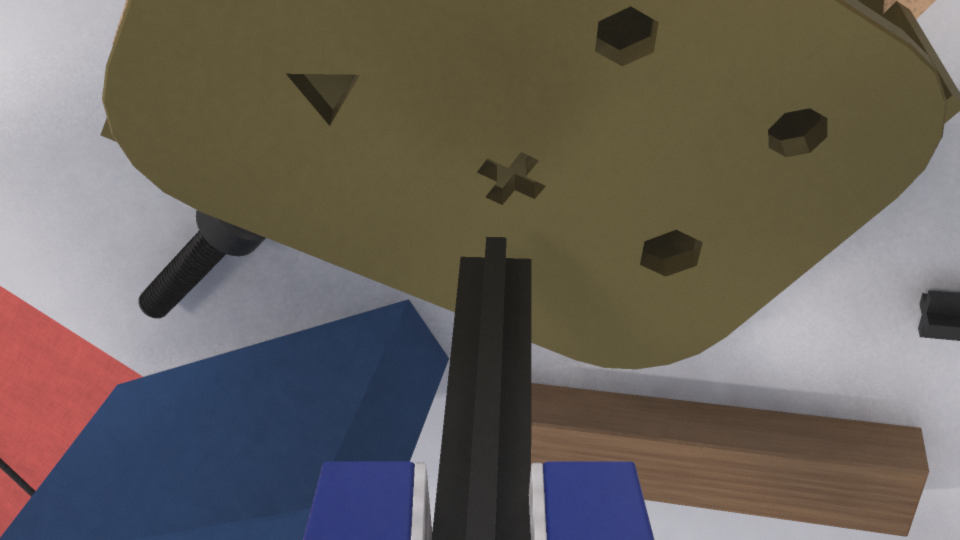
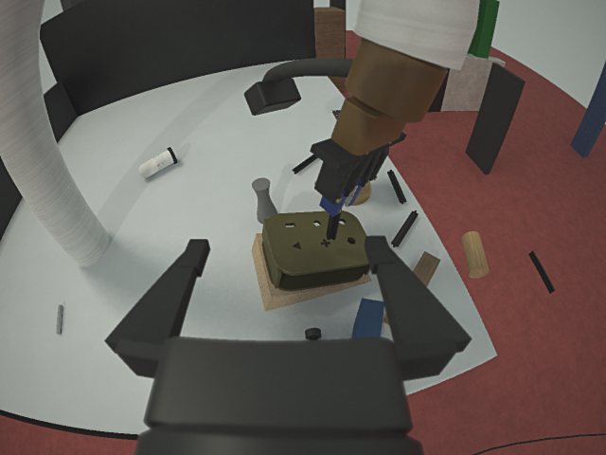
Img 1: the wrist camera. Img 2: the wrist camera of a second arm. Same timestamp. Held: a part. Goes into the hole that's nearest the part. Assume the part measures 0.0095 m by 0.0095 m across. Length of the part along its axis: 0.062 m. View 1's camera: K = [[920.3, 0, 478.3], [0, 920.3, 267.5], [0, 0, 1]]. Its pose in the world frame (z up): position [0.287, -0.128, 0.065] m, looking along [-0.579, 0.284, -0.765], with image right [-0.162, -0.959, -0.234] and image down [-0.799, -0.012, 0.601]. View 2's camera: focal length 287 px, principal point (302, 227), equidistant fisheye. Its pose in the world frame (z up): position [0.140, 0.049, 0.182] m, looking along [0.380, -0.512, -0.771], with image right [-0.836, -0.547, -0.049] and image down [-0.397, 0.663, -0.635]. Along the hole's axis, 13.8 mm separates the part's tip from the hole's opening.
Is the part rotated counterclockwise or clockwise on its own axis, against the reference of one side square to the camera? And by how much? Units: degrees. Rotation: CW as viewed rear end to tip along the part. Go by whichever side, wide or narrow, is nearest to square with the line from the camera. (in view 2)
Hard to tell from this view: somewhere between 61.0° clockwise and 27.0° clockwise. A closer look or another angle would help.
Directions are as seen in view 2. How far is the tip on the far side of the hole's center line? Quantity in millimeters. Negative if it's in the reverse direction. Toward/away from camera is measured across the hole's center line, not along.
-3.4
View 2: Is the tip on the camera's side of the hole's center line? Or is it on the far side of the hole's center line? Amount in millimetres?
camera's side, 3.4 mm
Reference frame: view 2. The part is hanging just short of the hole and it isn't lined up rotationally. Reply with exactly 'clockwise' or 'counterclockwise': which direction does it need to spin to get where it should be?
clockwise
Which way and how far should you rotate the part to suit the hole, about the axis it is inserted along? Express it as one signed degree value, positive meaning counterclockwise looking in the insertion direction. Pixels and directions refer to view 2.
-30.5°
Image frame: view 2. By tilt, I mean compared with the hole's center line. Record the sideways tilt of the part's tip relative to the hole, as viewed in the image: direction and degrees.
Right, 8.2°
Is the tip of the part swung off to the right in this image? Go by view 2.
Yes.
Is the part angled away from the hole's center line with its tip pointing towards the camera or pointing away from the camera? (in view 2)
towards
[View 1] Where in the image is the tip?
(495, 265)
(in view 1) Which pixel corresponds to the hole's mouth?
(511, 179)
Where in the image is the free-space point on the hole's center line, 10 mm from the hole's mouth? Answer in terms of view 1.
(512, 227)
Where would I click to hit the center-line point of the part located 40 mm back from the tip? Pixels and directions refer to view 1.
(483, 508)
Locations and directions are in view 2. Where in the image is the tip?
(330, 237)
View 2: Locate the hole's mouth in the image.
(325, 243)
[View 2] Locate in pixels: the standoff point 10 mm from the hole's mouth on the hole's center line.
(328, 236)
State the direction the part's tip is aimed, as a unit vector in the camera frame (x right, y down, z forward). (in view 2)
[-0.07, 0.74, 0.67]
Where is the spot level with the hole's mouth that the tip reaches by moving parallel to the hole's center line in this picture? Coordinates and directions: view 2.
(326, 246)
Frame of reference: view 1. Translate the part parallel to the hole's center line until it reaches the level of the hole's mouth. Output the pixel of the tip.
(495, 197)
